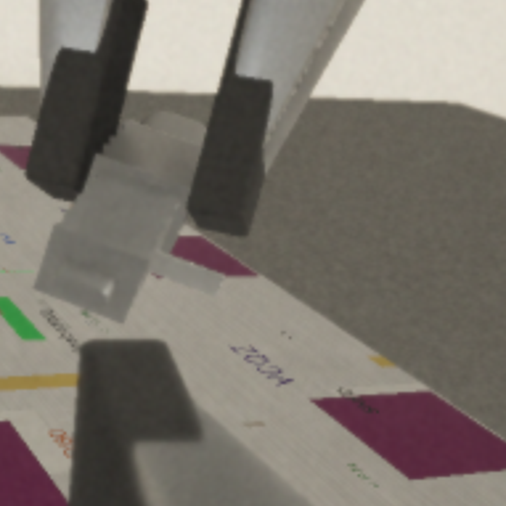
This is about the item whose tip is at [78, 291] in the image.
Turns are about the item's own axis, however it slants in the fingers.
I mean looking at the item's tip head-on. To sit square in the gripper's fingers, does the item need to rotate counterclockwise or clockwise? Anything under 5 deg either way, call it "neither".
counterclockwise
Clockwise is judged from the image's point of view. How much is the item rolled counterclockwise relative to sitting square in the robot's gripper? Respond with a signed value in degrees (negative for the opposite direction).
-10
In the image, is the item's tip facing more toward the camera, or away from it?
toward
